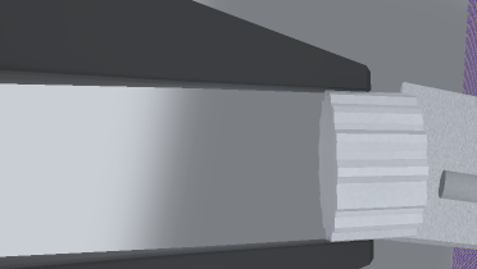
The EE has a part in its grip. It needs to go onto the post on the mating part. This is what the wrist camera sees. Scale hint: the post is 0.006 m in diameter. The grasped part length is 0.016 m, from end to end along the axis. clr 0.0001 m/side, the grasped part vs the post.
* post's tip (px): (442, 184)
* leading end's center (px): (409, 165)
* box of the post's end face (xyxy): [438, 170, 445, 198]
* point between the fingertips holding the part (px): (368, 165)
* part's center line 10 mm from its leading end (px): (360, 165)
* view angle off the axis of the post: 79 deg
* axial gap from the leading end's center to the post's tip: 7 mm
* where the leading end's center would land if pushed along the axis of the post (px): (440, 170)
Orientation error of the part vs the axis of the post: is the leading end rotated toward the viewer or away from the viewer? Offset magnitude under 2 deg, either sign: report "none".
away
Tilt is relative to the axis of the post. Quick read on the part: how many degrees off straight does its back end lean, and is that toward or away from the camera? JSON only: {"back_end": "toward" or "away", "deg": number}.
{"back_end": "toward", "deg": 6}
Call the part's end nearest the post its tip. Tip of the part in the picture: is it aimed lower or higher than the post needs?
higher
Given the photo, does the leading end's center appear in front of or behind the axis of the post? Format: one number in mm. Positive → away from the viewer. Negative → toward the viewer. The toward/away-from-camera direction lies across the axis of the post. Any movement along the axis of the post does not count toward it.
4
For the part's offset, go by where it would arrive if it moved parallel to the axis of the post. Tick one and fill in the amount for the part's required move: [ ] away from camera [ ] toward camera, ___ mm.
Toward camera, 4 mm
